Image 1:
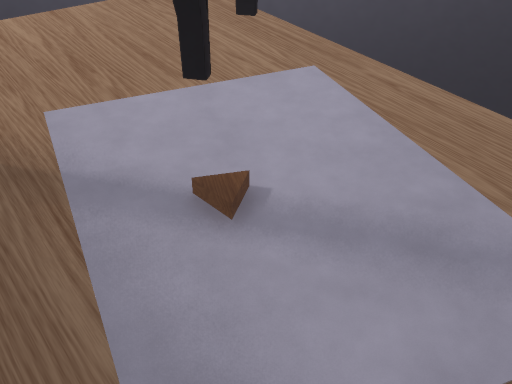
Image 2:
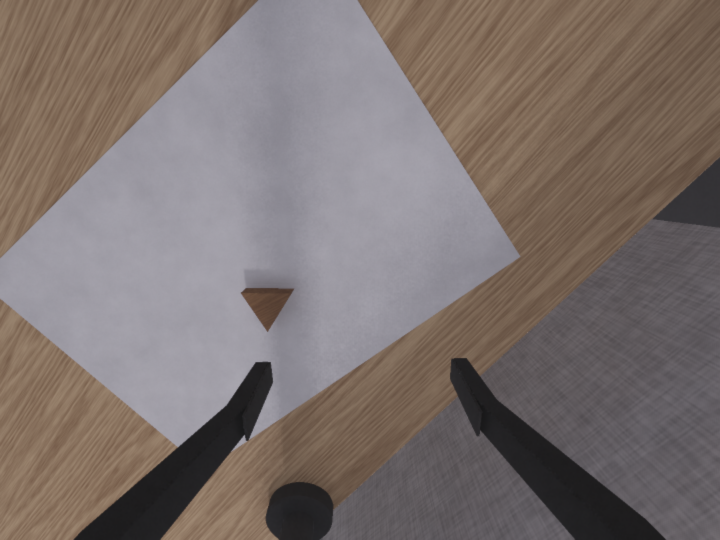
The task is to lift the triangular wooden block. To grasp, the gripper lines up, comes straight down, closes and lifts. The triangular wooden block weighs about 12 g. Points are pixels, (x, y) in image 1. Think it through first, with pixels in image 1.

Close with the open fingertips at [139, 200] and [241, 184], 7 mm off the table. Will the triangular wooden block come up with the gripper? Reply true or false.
Way in: a finger hits the triangular wooden block at [244, 179].
Answer: false
